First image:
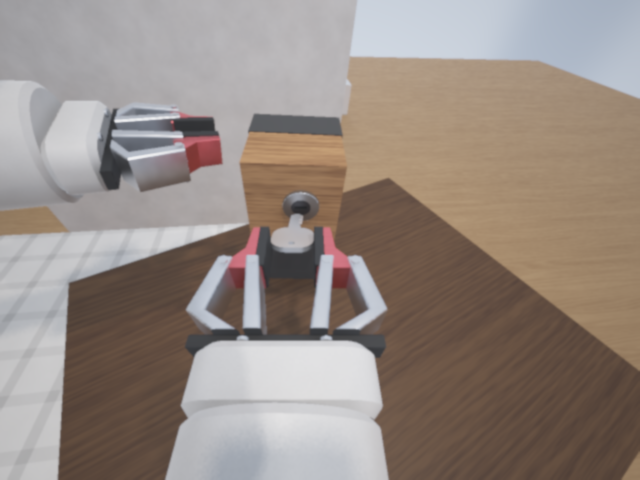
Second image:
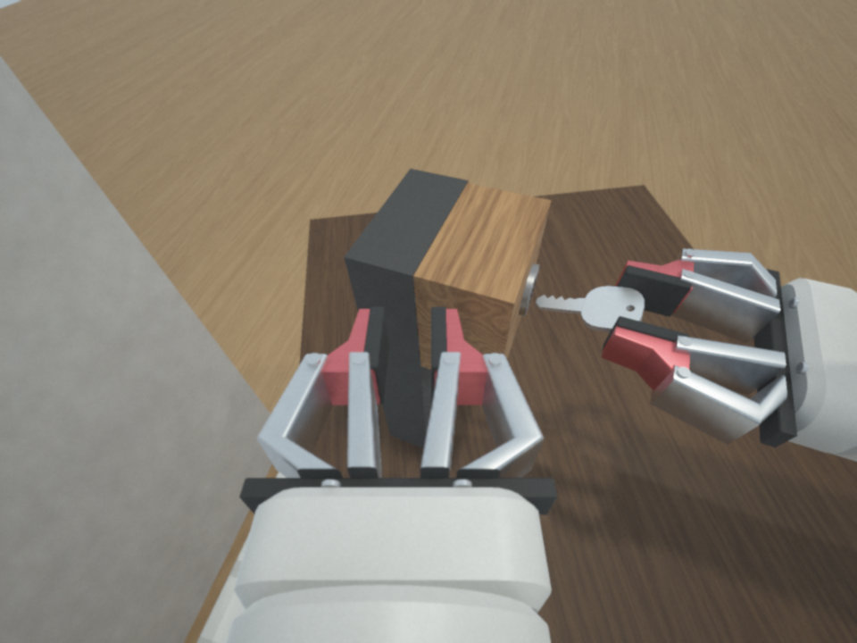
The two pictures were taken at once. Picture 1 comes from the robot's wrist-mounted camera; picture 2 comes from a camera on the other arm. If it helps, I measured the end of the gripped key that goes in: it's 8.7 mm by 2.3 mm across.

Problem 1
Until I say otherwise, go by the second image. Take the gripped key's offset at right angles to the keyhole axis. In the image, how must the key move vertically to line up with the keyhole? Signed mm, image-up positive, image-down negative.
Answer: +4.8 mm

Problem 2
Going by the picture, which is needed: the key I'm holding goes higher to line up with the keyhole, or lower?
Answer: higher

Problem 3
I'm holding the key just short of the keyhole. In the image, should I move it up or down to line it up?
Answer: up

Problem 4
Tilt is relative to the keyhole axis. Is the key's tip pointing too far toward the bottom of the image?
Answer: Yes

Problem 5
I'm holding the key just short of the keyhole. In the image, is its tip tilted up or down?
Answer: Down

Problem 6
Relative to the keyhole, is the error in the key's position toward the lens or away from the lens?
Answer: Away from the lens

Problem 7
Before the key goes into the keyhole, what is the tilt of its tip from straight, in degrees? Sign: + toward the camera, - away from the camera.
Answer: -16°

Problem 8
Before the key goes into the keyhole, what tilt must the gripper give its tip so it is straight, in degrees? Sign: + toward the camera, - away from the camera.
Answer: +16°
